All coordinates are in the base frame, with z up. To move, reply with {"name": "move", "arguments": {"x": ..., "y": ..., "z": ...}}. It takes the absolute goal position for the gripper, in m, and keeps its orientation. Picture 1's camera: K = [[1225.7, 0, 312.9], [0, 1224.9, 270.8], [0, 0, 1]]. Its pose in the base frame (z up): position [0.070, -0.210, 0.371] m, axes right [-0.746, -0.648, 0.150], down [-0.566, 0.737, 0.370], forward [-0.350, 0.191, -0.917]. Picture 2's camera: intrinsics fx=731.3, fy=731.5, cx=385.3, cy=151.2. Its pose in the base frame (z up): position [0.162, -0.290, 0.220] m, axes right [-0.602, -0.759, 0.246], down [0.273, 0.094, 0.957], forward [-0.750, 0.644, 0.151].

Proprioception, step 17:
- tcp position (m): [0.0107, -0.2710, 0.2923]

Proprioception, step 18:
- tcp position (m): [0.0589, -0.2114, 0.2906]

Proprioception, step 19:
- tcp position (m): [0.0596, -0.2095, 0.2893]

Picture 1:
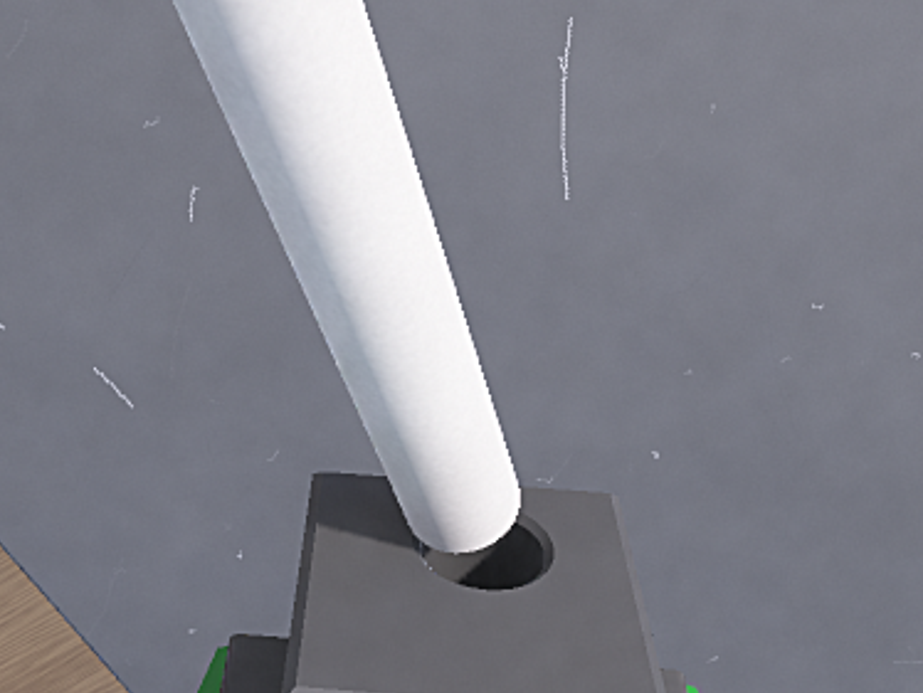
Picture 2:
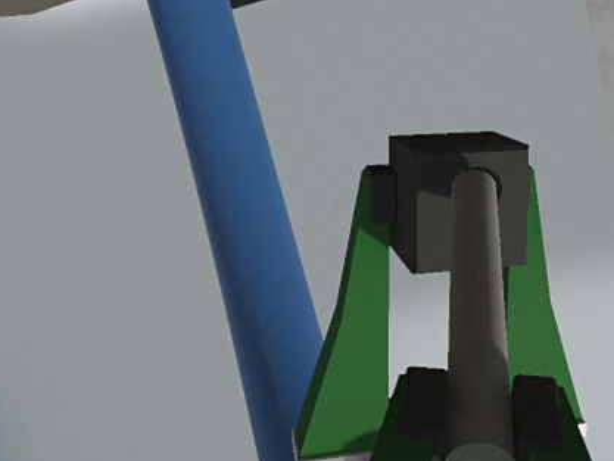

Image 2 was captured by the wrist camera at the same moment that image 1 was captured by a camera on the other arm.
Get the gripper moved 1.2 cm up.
{"name": "move", "arguments": {"x": 0.0596, "y": -0.2095, "z": 0.3013}}
